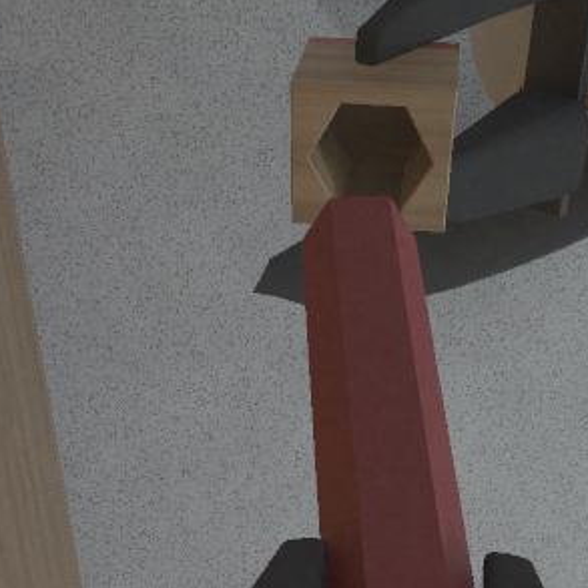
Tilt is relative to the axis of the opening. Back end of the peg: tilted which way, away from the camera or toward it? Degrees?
Away from the camera, 11°

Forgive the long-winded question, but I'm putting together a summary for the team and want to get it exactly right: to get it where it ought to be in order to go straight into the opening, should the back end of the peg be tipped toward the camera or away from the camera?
Toward

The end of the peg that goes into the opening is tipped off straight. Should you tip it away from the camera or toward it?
away

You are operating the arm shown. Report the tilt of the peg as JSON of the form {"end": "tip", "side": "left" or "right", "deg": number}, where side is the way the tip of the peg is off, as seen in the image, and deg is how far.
{"end": "tip", "side": "left", "deg": 11}

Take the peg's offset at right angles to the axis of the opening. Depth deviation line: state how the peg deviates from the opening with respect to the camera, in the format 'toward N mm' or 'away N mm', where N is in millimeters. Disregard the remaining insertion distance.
away 6.0 mm

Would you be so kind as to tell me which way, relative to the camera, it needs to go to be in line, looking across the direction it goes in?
Toward the camera
